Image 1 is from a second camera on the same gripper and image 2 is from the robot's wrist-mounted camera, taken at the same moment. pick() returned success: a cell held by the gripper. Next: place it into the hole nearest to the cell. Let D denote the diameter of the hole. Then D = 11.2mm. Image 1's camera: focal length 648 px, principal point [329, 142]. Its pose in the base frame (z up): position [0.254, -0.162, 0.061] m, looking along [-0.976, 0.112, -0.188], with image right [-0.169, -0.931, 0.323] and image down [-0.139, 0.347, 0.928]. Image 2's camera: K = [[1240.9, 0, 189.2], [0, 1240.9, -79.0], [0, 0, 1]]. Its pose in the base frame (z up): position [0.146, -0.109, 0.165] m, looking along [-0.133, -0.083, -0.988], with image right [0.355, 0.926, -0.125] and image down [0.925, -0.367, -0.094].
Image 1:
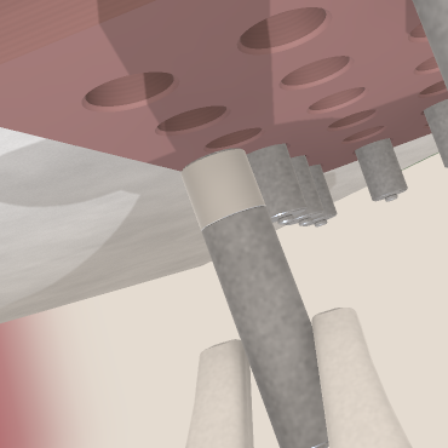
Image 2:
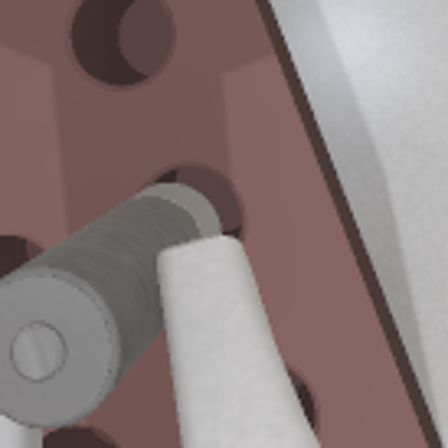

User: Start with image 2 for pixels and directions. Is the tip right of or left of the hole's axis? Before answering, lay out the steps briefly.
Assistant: Tip at [170, 235], hole at [189, 220]
Gap along the axis ≈ 7.1 mm
Pushed straight in, it lands at [180, 224]
Its miss has a component of 8.8 px left
Scale that way ≈ 9.35 px/mm
Offset = 8.8 / 9.35 = 0.9 mm
Answer: left
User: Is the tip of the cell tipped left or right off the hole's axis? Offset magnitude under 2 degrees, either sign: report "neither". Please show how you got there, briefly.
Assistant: Tip at [170, 235]
30 mm back along its center line: [95, 301]
If it were straight, that would be at [116, 296]
The difference has a component of 20.9 px left
At about 12.83 px/mm, that's 20.9 / 12.83 = 1.6 mm
Its tail end leans asin(1.6 / 30) = 3° that way, so its tip points right
Answer: right
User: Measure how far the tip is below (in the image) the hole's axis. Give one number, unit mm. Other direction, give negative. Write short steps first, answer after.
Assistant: Tip at [170, 235], hole at [189, 220]
Gap along the axis ≈ 7.1 mm
Pushed straight in, it lands at [180, 224]
Its miss has a component of 4.0 px down in the image
Scale that way ≈ 9.6 px/mm
Offset = 4.0 / 9.6 = 0.4 mm
Answer: 0.4
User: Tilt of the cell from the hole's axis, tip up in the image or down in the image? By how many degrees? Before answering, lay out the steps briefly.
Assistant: Tip at [170, 235]
30 mm back along its center line: [95, 301]
If it were straight, that would be at [116, 296]
The difference has a component of 6.3 px down in the image
At about 13.35 px/mm, that's 6.3 / 13.35 = 0.5 mm
Its tail end leans asin(0.5 / 30) = 1° that way, so its tip points up in the image
Answer: up, 1 degree
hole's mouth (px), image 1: [193, 121]
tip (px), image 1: [212, 160]
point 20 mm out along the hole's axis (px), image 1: [230, 241]
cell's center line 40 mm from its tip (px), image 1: [306, 412]
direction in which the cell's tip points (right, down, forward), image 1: [-0.38, -0.91, 0.19]
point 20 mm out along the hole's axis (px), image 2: [161, 252]
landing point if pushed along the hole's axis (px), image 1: [199, 119]
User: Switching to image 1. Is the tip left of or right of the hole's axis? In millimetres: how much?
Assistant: right, 1.0 mm
